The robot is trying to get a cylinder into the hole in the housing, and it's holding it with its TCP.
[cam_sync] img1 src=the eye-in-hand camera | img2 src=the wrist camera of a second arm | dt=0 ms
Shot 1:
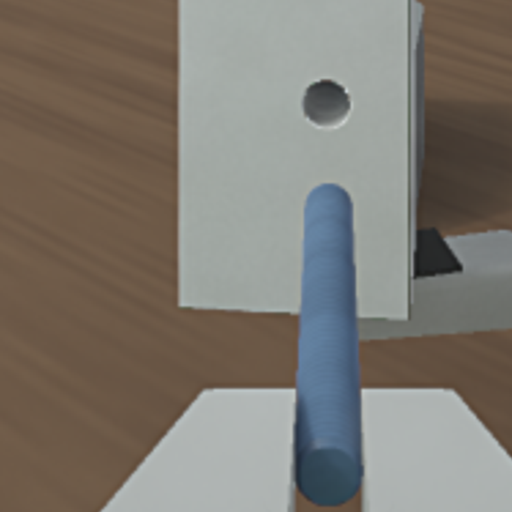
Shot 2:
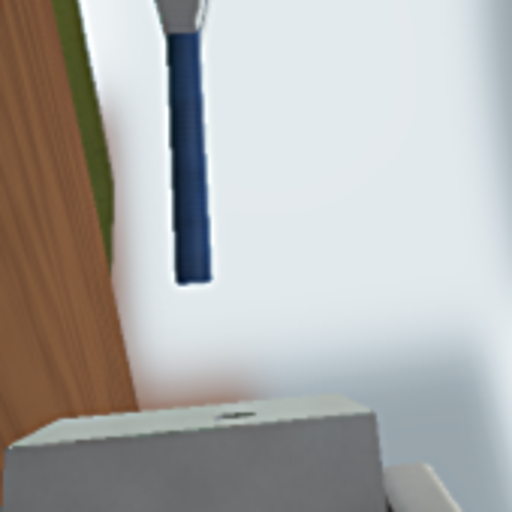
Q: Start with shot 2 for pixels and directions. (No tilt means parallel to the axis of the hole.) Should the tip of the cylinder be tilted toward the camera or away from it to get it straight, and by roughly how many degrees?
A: Toward the camera, 5.6°

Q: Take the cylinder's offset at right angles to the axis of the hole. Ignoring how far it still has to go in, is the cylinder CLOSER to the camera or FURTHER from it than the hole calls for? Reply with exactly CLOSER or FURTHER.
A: CLOSER

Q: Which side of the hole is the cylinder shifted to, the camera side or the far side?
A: The camera side, 1.6 mm.

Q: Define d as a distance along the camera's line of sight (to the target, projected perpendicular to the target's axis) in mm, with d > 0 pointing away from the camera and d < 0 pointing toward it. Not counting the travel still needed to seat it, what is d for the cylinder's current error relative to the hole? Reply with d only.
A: -1.6

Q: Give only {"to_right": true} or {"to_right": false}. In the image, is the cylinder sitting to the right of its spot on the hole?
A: {"to_right": false}

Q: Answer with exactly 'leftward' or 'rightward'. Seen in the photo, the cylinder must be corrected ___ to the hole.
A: rightward
